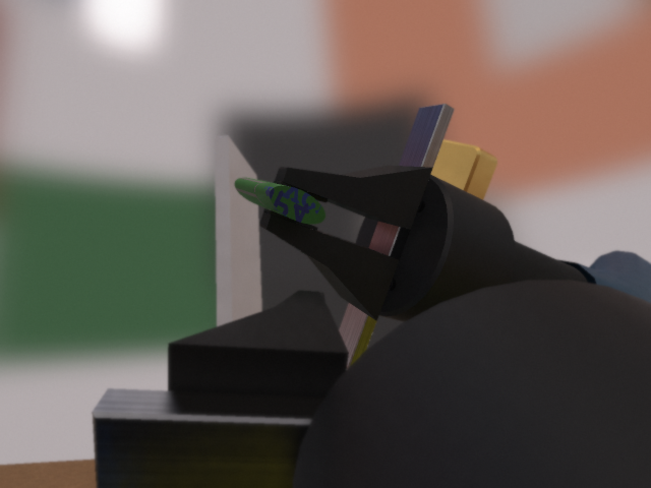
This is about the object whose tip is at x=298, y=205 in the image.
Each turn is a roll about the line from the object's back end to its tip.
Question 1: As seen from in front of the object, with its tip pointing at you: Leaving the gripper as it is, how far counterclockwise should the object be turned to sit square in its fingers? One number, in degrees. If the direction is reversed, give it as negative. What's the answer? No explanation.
6
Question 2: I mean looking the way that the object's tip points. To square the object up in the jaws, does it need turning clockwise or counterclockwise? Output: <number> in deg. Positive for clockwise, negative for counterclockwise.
6
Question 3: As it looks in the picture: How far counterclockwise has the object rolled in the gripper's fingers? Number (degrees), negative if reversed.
-6
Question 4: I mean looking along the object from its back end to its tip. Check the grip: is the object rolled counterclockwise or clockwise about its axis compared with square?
Counterclockwise
